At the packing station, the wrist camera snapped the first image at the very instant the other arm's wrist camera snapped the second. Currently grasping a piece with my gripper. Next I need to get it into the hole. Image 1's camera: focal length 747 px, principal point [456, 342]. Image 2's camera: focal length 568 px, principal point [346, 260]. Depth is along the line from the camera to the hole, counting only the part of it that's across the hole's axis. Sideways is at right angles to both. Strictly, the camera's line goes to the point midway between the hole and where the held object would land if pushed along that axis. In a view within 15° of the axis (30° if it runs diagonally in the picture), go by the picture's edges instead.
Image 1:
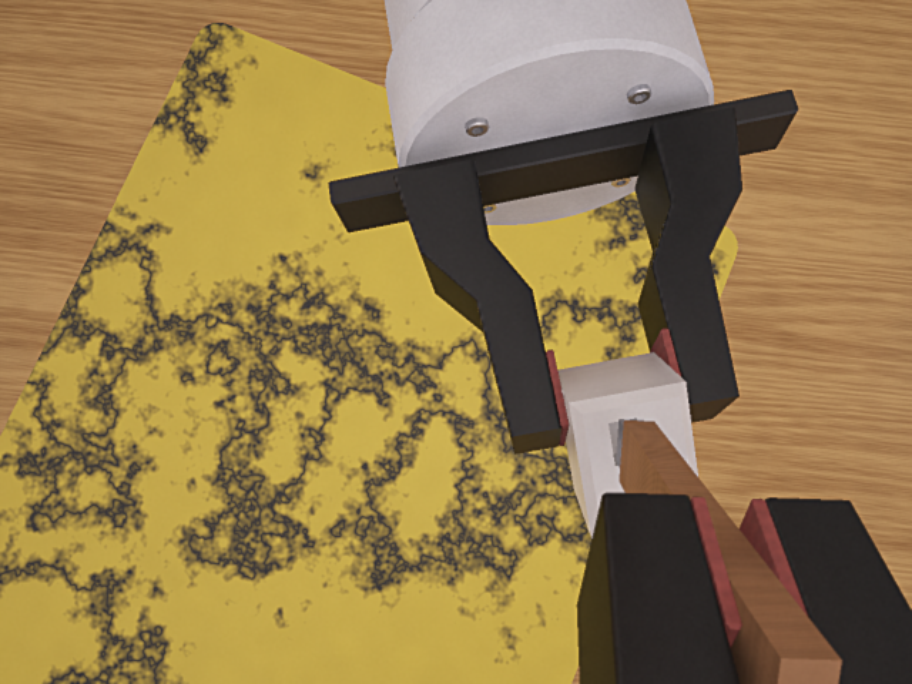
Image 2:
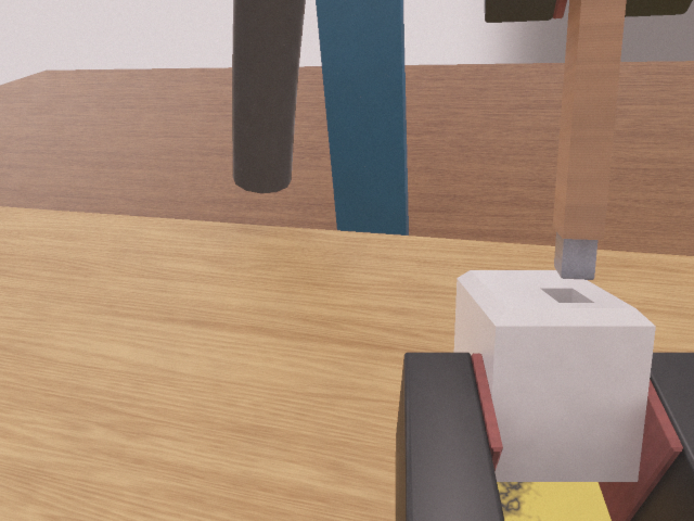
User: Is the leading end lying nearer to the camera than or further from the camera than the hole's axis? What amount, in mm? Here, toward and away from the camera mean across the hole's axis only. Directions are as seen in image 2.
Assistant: 1.8 mm nearer
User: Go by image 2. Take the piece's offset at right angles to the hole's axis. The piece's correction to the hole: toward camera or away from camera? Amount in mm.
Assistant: Away from camera, 1.8 mm.
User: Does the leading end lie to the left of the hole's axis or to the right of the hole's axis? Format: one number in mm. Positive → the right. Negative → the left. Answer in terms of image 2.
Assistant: 0.7
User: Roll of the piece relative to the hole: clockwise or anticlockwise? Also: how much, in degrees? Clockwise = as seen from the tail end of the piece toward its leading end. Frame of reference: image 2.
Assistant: 13° clockwise
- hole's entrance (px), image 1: [625, 442]
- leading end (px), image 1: [629, 439]
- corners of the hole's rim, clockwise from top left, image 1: [608, 423], [636, 418], [643, 461], [615, 466]
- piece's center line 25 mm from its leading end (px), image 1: [667, 500]
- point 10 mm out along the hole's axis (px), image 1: [638, 463]
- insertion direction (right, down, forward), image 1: [0.01, -0.21, 0.98]
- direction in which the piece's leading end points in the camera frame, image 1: [0.01, -0.21, 0.98]
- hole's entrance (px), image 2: [566, 295]
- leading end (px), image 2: [573, 273]
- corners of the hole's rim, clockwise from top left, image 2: [539, 288], [572, 288], [595, 303], [559, 303]
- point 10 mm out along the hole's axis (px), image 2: [571, 227]
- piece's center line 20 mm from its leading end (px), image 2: [585, 128]
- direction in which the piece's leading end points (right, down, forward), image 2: [0.00, 0.98, 0.20]
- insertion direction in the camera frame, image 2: [0.00, 0.98, 0.20]
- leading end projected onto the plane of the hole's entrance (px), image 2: [570, 298]
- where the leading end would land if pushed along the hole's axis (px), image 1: [624, 432]
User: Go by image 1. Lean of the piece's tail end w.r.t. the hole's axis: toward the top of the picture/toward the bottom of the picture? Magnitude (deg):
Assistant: 0°
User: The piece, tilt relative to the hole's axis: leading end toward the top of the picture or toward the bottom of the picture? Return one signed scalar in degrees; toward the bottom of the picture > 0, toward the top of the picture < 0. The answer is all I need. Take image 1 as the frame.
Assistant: 0
